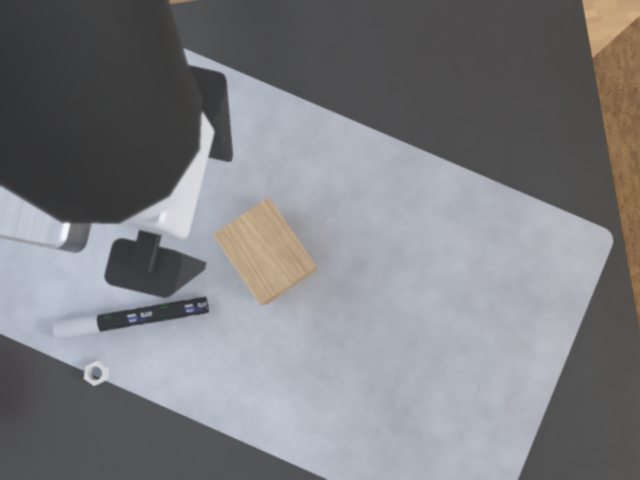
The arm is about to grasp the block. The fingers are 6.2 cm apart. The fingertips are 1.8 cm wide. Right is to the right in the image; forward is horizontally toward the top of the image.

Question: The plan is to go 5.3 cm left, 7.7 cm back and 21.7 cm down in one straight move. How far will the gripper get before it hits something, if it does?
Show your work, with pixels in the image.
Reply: Path of the gripper's tip: (205, 209) to (182, 325)
Height above the table: 24.6 cm to 2.9 cm
Nothing is in the way.
Answer: All the way
